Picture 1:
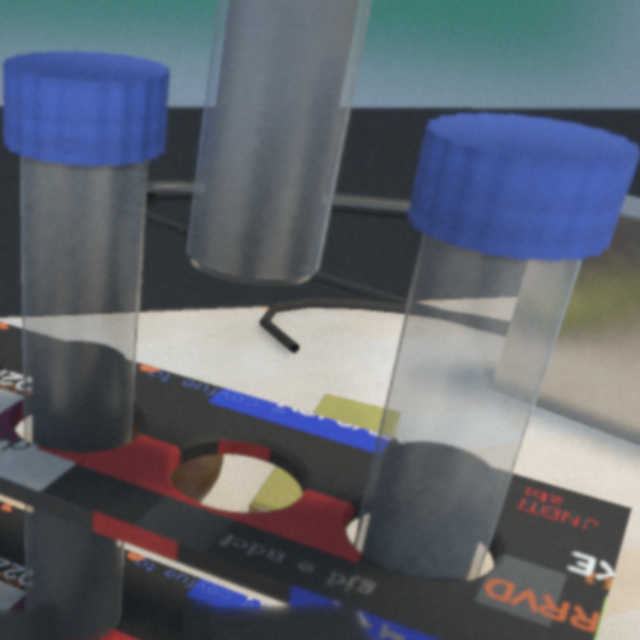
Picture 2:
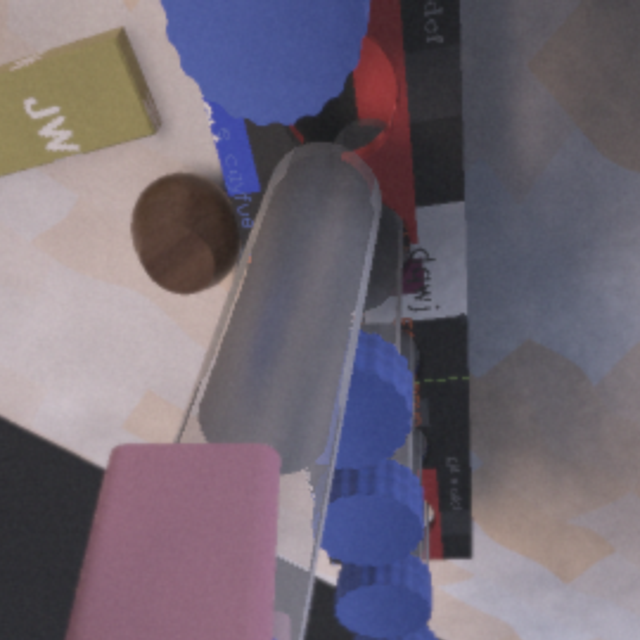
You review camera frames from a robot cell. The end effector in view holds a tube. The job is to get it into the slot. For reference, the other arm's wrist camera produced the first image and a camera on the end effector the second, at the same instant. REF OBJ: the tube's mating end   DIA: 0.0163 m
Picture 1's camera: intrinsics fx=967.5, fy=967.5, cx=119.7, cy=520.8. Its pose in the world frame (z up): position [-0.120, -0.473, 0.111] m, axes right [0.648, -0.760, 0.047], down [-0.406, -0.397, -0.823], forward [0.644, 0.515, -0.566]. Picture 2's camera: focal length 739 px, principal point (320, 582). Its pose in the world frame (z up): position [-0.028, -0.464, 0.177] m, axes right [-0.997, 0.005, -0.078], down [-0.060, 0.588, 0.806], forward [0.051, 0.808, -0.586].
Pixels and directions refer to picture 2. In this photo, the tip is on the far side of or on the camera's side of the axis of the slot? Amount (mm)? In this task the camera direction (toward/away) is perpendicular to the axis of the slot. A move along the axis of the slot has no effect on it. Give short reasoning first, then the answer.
Picture 2: tip at (325, 199), slot at (338, 99)
Picture 1: tip at (251, 266), slot at (236, 470)
Let g be the gap along the axis, d the offset away from picture 2's camera, and s the offset to the right in picture 2
s ≈ 0.3 mm
In picture 2 it looks 12.1 mm out along the axis: 0.36 g + 0.93 d = 12.1
In picture 1 it looks 25.2 mm out along the axis: 0.86 g + 0.33 d - 0.4 s = 25.2
Solving: g = 28.7 mm, d = 1.9 mm
So: Far side, 1.9 mm
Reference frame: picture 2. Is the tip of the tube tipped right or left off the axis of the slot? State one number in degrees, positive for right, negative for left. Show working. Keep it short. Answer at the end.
Tip at (325, 199)
30 mm back along its center line: (291, 324)
If it were straight, that would be at (306, 325)
The difference has a component of 15.4 px left
At about 8.41 px/mm, that's 15.4 / 8.41 = 1.8 mm
Its back end leans asin(1.8 / 30) = 3° that way, so its tip points right
So: 3
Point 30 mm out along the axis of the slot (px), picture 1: (265, 260)
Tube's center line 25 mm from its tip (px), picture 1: (287, 41)
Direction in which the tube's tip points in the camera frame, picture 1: [-0.09, 0.85, 0.53]
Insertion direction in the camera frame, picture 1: [-0.05, 0.82, 0.57]
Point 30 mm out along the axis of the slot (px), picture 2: (324, 190)
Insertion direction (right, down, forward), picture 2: [0.08, -0.81, 0.59]
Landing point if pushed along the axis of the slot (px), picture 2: (338, 112)
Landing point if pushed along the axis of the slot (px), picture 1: (225, 465)
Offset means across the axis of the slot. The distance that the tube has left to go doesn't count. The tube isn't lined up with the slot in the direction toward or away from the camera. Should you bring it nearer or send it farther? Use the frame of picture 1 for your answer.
Nearer
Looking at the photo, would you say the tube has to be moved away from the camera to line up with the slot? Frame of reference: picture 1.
No
